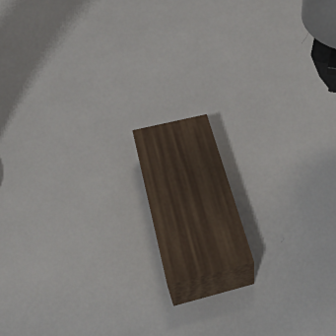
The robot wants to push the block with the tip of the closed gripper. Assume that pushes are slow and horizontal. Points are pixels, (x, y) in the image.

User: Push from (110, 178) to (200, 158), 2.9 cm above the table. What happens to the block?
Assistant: It slides, and turns clockwise by about 40° (seen from above).
